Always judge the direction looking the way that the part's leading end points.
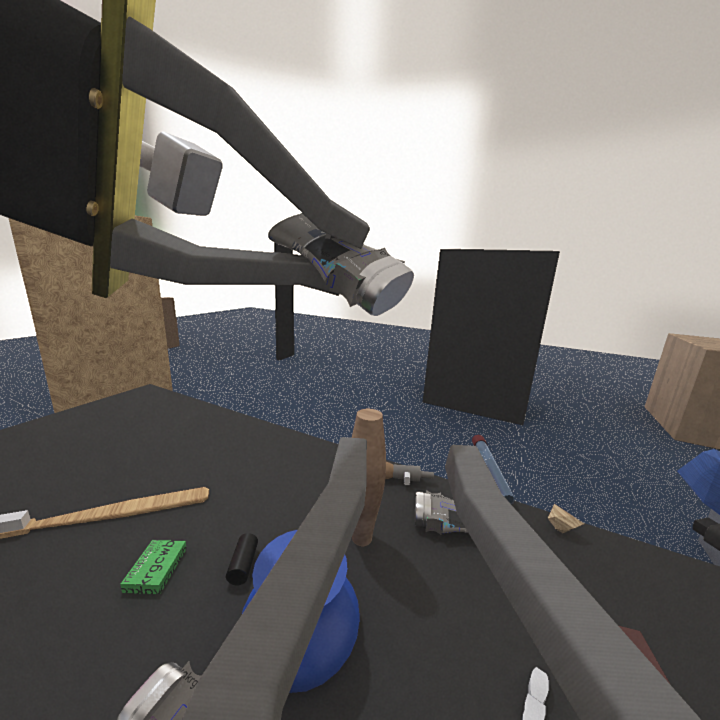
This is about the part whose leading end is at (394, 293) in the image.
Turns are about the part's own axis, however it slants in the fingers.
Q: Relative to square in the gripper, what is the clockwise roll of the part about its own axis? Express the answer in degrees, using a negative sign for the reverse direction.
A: 16

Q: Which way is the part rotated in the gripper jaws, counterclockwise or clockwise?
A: Clockwise
